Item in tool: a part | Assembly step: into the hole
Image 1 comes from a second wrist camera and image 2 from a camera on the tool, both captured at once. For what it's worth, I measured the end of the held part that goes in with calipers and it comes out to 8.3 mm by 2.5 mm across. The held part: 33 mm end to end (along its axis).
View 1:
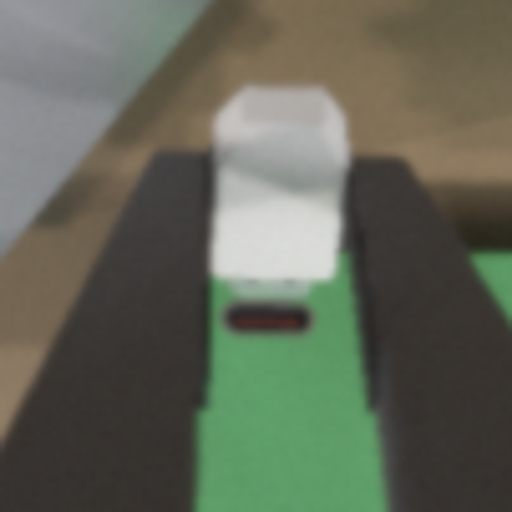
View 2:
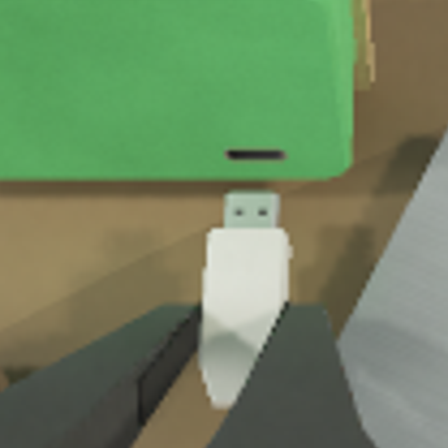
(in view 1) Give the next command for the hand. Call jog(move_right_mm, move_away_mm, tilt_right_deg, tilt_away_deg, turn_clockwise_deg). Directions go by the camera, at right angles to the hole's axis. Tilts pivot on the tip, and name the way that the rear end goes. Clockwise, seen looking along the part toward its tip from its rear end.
jog(0.0, 0.0, 0, 0, 0)
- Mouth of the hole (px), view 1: [267, 318]
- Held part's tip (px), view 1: [270, 286]
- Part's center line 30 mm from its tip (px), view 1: [282, 126]
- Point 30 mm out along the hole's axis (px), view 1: [279, 167]
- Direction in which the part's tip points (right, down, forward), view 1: [-0.02, 0.59, 0.81]
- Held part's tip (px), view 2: [252, 195]
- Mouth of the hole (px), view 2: [255, 155]
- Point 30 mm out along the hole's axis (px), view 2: [243, 336]
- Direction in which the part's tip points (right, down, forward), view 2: [0.00, -0.92, 0.40]
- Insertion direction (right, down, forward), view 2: [0.00, -0.92, 0.40]
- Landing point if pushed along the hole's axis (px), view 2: [255, 155]
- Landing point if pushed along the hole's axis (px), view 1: [267, 318]
